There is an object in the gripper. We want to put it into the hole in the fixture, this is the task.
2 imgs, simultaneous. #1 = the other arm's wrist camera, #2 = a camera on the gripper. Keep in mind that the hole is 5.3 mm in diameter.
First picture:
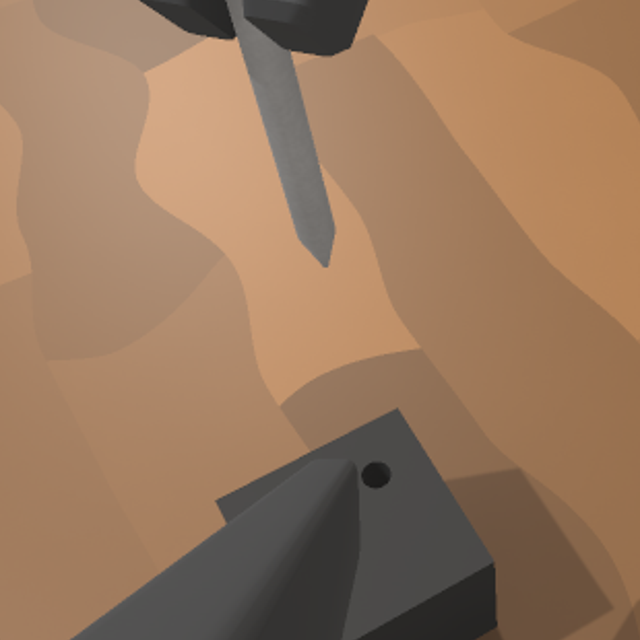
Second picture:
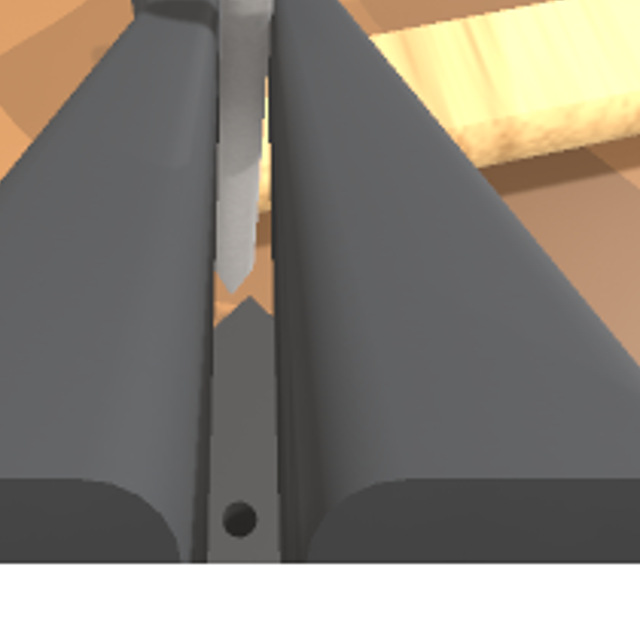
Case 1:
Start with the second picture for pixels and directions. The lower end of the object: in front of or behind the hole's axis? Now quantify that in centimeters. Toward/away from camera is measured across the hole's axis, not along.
behind, 0.26 cm
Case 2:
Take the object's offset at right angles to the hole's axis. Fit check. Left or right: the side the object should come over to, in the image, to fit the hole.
Right
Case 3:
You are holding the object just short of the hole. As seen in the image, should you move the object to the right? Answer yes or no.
Yes
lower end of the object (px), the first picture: [325, 265]
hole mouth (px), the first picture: [376, 474]
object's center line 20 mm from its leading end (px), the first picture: [297, 164]
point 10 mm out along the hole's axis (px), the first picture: [370, 449]
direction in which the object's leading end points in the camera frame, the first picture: [0.04, 0.54, 0.84]
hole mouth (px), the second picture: [239, 519]
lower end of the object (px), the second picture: [231, 291]
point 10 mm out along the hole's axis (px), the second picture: [239, 494]
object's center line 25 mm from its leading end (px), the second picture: [237, 183]
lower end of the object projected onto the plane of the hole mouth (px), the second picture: [234, 502]
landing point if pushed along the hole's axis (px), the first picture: [376, 488]
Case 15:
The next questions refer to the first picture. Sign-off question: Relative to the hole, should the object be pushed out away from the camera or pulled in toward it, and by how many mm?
Out away from the camera, 2.7 mm
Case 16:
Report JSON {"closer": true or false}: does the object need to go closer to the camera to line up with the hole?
{"closer": false}
